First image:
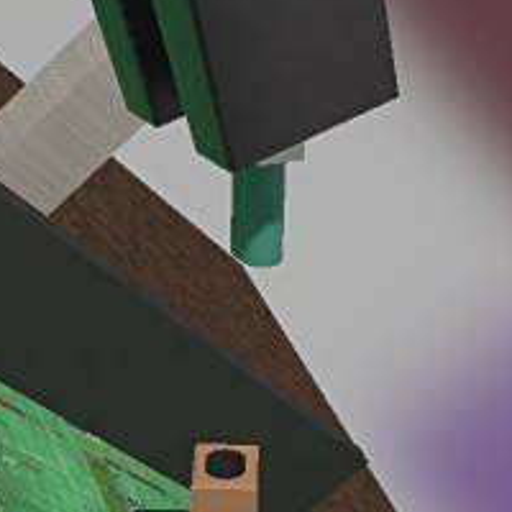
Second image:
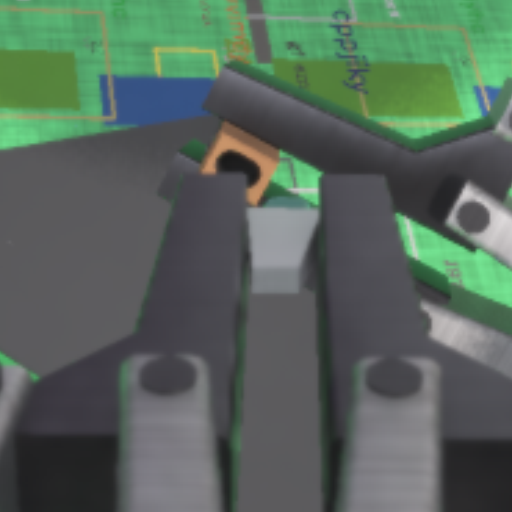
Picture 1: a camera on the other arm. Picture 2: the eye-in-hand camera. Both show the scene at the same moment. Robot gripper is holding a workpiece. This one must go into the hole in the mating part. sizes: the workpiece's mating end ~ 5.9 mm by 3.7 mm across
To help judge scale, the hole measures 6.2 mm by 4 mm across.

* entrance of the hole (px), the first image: (225, 463)
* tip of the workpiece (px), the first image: (256, 257)
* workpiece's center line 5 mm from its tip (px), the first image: (257, 203)
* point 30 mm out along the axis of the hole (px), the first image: (229, 183)
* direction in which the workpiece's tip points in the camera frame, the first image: [-0.02, 0.90, 0.44]
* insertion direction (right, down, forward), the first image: [-0.01, 0.88, 0.47]
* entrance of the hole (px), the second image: (238, 169)
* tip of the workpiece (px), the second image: (287, 212)
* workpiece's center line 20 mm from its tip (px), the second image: (280, 248)
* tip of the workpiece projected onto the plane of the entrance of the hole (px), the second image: (287, 174)
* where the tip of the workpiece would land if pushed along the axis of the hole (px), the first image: (250, 494)

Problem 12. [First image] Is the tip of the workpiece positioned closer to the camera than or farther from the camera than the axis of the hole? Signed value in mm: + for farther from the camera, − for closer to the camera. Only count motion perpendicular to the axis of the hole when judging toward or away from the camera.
-6.1

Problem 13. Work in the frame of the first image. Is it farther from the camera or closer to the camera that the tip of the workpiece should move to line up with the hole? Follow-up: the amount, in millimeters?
6.1 mm farther

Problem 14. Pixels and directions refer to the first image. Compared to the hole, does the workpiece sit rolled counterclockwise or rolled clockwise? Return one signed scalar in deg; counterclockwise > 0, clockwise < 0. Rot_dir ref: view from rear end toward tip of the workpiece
28

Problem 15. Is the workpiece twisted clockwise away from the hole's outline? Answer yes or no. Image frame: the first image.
No

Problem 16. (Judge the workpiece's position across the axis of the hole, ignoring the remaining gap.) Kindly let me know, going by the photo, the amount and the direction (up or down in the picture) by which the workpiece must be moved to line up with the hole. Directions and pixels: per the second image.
Up, 0.7 mm

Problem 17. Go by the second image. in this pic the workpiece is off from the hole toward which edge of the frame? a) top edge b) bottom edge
b

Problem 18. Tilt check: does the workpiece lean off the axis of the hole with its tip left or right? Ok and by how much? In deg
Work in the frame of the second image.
2° right

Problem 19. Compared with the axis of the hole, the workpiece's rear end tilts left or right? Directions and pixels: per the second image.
left
